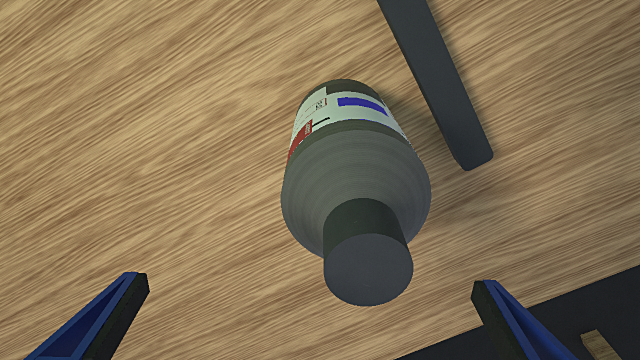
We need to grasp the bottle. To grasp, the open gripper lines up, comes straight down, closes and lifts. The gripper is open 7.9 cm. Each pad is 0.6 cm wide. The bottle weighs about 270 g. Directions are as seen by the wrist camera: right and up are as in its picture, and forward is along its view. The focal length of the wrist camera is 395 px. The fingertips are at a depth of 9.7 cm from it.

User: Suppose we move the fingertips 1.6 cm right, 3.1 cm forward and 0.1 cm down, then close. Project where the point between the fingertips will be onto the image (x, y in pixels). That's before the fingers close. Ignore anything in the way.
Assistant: [364, 263]

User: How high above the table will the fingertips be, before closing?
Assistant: 14.9 cm

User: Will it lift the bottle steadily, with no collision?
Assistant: Yes.
